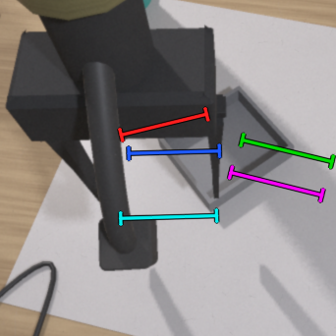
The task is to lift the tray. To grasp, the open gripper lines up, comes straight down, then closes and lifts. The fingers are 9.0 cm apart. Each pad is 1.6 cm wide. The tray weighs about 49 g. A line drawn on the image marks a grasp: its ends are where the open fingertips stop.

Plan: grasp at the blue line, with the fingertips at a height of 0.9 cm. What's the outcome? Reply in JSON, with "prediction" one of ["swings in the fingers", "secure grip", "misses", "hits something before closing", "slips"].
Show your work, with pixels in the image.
Open fingertips: [128, 153] and [219, 151]
Way in: clear.
The fingers overlap it by 1.3 cm from their tips.
Width at the pads: 1.4 cm
Once gripped, the pads press on it head-on.
Weight: about 49 g
Center of mass: [225, 148], 5.7 cm horizontally from the middle of where it's gripped
The pads can hold that.
Answer: {"prediction": "secure grip"}
